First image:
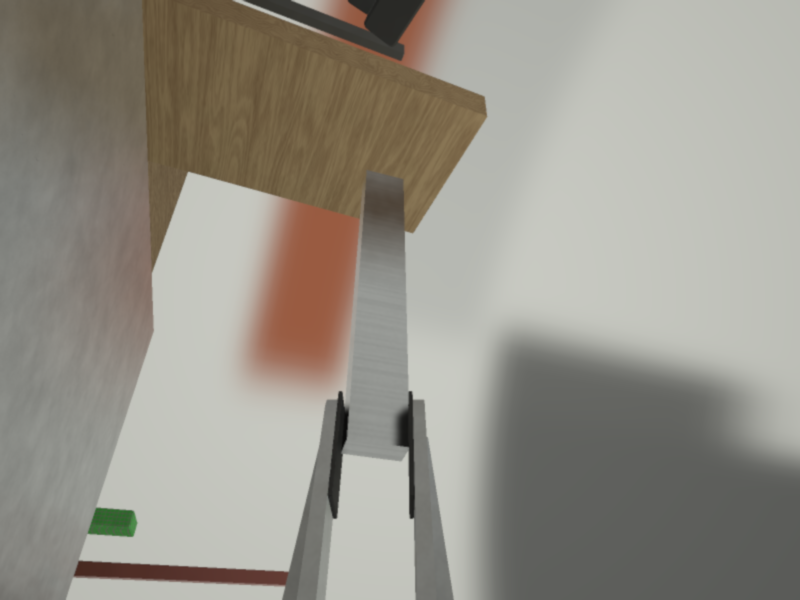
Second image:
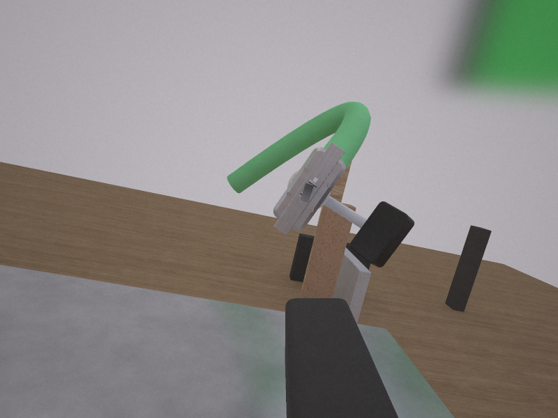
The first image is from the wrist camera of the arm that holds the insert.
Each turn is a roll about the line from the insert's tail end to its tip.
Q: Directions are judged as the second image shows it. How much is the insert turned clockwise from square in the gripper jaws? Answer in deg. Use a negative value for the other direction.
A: -16
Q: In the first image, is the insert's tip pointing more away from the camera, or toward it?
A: Away
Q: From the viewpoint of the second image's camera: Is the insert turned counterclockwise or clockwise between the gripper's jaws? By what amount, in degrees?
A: 16 degrees counterclockwise
